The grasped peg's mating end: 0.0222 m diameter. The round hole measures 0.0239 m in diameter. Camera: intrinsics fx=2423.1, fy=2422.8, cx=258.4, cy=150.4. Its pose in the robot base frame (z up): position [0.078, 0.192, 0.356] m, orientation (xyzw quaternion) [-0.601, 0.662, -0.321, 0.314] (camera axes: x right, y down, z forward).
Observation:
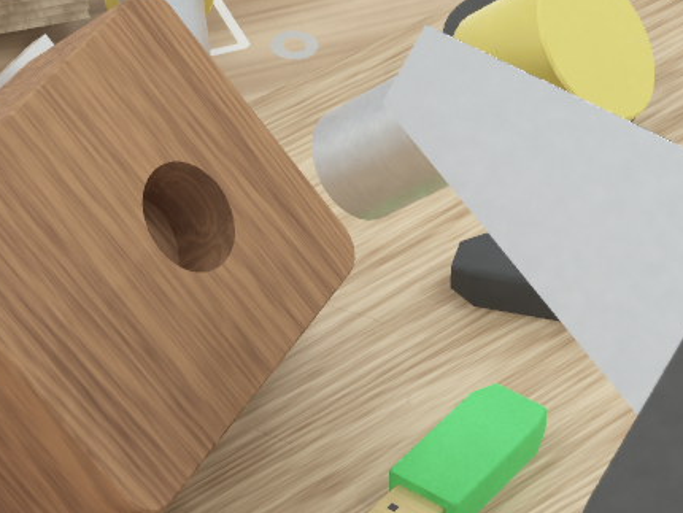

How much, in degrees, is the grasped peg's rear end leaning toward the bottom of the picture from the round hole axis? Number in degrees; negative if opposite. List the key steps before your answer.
Tip at (356,164)
50 mm back along its center line: (549,66)
If it were straight, that would be at (549,66)
The difference has a component of 0.0 px toward the bottom of the picture
At about 5.79 px/mm, that's 0.0 / 5.79 = 0.0 mm
Its rear end leans asin(0.0 / 50) = 0° that way
So: 0
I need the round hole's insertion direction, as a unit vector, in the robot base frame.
[0.40, 0.62, -0.67]
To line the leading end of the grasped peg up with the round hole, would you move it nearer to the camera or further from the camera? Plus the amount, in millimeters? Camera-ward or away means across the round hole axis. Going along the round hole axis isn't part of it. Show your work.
Tip at (356,164), round hole at (189,216)
Gap along the axis ≈ 50.9 mm
Pushed straight in, it lands at (189,249)
Its miss has a component of 15.1 px nearer to the camera
Scale that way ≈ 3.57 px/mm
Offset = 15.1 / 3.57 = 4.2 mm
So: 4.2 mm further
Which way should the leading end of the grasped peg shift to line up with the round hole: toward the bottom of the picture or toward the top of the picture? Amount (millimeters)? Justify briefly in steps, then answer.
Tip at (356,164), round hole at (189,216)
Gap along the axis ≈ 50.9 mm
Pushed straight in, it lands at (189,249)
Its miss has a component of 29.0 px toward the bottom of the picture
Scale that way ≈ 4.95 px/mm
Offset = 29.0 / 4.95 = 5.9 mm
So: 5.9 mm up
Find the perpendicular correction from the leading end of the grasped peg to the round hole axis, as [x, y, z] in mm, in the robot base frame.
[6.4, -0.6, 3.3]
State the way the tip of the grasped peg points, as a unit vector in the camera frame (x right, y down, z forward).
[-0.64, 0.34, 0.69]
